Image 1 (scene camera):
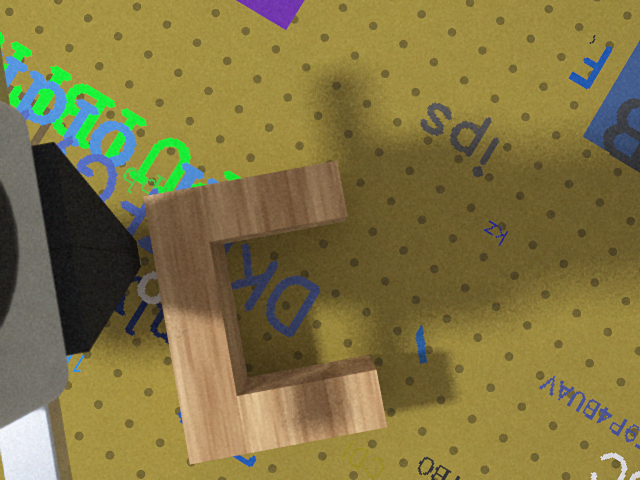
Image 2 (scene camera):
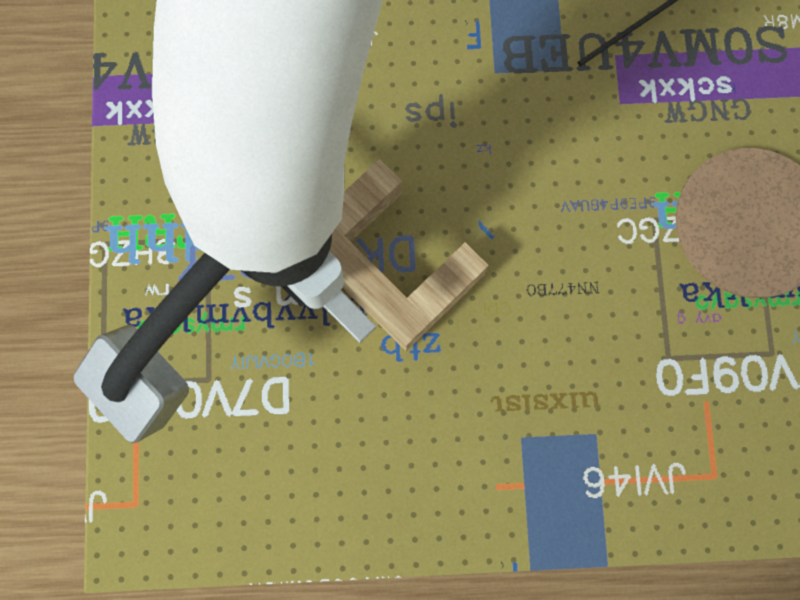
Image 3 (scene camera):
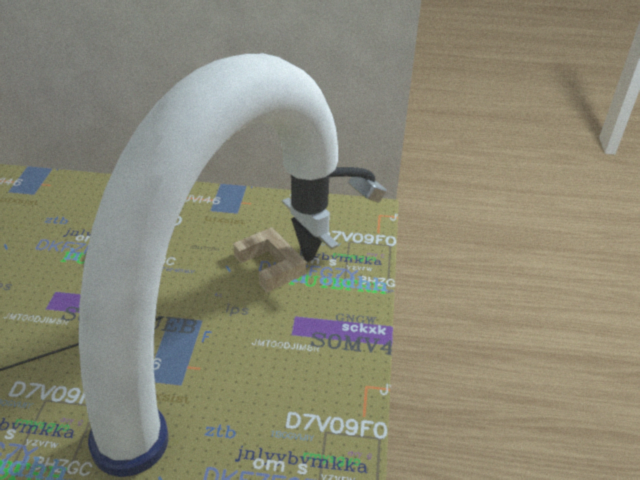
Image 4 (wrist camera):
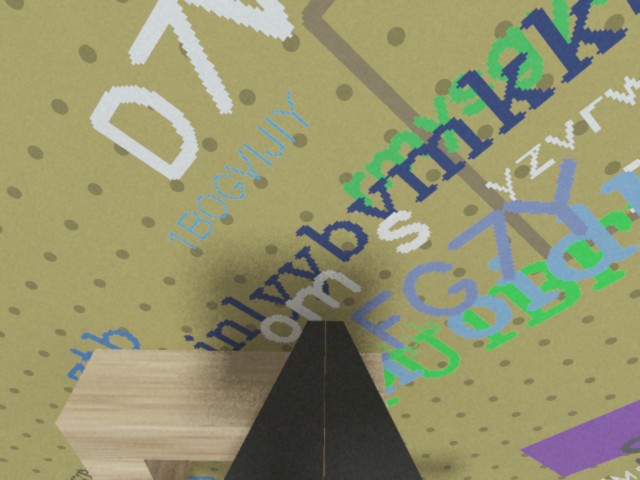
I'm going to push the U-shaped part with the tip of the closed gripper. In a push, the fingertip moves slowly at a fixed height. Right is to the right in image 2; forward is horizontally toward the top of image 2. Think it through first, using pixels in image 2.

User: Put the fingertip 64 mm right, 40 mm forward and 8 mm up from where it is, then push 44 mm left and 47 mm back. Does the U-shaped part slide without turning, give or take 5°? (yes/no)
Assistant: Center of mass: (384, 263)
Path: (403, 217) to (331, 291)
Looking along the push, its line passes 11 mm right of the center of mass.
Pushing on the right turns it counterclockwise.
Answer: no
